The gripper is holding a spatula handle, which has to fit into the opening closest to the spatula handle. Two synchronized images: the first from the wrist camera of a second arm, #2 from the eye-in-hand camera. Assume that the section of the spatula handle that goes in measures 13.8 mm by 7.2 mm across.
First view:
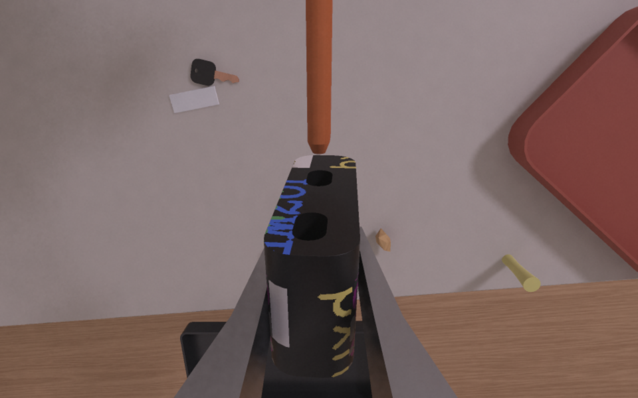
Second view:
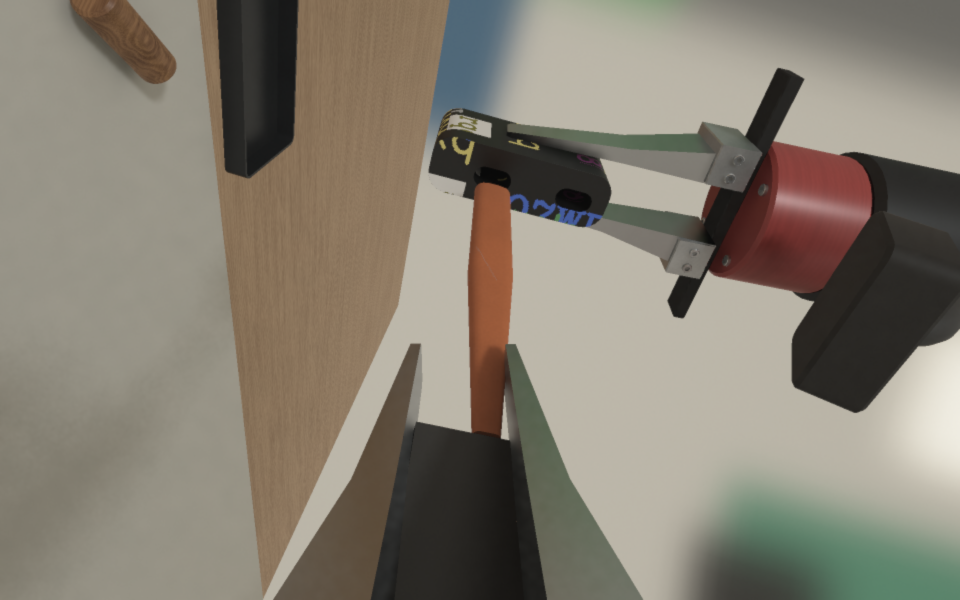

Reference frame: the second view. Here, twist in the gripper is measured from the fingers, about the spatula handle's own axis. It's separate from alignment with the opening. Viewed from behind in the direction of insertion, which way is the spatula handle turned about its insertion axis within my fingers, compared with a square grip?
Clockwise
